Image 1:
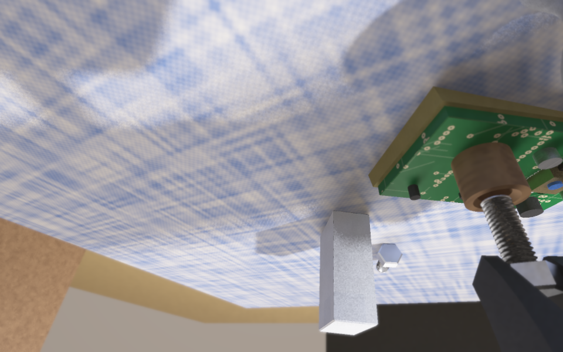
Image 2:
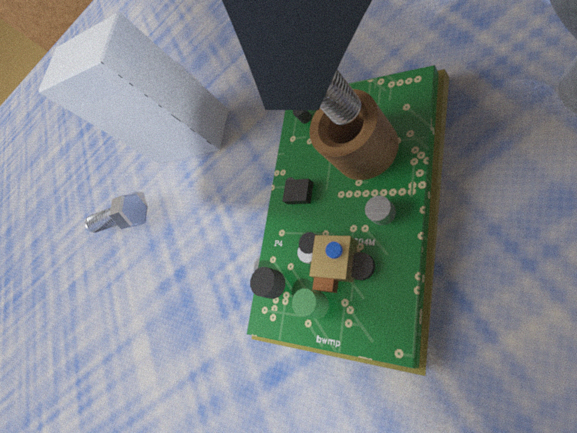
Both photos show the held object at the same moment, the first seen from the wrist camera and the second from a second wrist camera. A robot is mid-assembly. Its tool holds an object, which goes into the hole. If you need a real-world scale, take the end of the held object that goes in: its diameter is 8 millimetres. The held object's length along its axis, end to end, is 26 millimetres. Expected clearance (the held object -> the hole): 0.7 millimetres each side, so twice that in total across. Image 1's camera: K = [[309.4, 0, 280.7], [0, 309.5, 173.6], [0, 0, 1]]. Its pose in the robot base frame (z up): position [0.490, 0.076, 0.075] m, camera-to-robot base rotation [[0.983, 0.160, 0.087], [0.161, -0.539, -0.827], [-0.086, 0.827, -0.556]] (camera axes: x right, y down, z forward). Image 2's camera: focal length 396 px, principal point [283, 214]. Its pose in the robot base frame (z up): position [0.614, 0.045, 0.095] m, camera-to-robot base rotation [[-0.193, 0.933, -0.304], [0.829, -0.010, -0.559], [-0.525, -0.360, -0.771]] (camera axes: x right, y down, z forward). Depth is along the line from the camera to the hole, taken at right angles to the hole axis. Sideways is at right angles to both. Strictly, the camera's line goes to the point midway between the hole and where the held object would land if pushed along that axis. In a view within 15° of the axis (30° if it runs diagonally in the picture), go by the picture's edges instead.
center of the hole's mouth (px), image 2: [342, 122]
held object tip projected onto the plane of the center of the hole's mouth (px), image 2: [348, 113]
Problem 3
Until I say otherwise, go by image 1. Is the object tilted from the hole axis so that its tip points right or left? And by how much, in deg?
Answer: 0°
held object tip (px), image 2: [346, 110]
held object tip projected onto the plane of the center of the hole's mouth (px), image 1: [493, 196]
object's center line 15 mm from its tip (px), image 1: [515, 249]
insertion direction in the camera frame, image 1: [0.01, -0.84, 0.55]
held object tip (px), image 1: [495, 200]
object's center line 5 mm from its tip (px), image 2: [336, 98]
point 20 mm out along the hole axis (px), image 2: [299, 73]
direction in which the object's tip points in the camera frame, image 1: [0.01, -0.84, 0.55]
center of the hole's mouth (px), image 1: [496, 199]
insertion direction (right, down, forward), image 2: [0.54, 0.29, 0.79]
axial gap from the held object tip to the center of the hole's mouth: 0.0014 m
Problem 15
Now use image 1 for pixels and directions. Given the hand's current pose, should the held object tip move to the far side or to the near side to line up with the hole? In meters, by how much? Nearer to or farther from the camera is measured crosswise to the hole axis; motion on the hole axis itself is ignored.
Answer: 0.0026 m to the far side
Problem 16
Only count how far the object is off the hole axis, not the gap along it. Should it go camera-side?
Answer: No.
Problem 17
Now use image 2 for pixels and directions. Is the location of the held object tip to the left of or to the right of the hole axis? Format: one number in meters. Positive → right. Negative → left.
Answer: 0.0025
